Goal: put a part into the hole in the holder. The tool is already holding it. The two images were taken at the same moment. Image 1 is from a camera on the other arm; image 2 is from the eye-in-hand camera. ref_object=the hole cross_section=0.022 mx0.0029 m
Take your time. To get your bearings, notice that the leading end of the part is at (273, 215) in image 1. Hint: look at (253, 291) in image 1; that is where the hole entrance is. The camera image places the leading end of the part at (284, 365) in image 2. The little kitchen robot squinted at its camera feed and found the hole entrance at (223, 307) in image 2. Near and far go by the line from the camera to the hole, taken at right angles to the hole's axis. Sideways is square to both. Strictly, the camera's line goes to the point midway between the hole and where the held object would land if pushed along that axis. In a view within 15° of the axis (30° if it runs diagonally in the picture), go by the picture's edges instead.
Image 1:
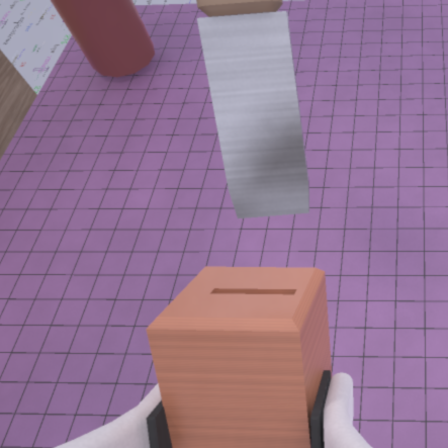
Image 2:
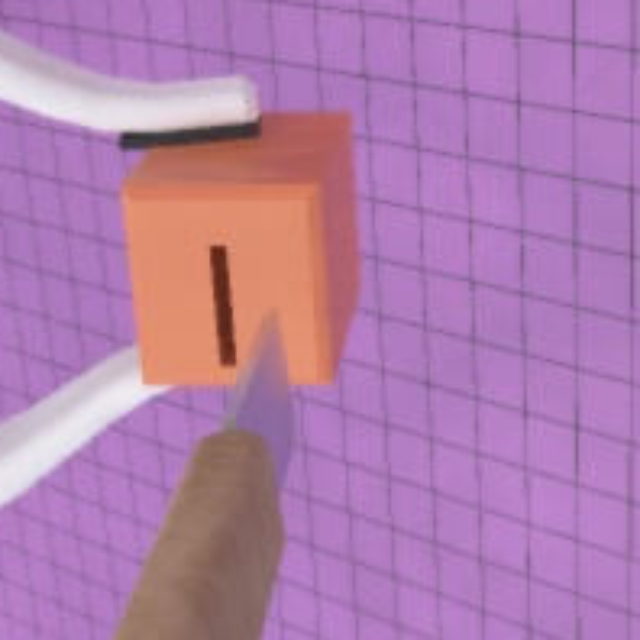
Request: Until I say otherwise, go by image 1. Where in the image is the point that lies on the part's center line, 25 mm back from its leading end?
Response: (258, 120)
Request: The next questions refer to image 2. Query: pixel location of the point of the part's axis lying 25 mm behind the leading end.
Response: (264, 423)
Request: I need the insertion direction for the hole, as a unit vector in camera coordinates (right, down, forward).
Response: [-0.02, -0.39, 0.92]
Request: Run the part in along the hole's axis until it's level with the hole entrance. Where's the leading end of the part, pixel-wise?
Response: (298, 326)
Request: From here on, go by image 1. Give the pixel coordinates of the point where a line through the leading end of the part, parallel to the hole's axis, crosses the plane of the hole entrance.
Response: (279, 271)
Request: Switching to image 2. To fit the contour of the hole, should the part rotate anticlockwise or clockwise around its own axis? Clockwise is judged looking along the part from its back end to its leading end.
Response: Clockwise
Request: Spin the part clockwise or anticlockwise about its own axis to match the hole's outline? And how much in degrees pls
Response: Clockwise, 5 degrees
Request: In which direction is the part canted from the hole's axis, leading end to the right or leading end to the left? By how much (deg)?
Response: 0 degrees
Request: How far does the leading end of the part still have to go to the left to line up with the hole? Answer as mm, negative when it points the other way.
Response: 12.7
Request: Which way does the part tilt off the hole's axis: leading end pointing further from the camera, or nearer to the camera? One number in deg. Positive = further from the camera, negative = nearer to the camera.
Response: 4
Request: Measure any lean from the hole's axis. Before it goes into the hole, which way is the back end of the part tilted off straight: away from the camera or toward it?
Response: The back end is tilted 4° toward the camera.
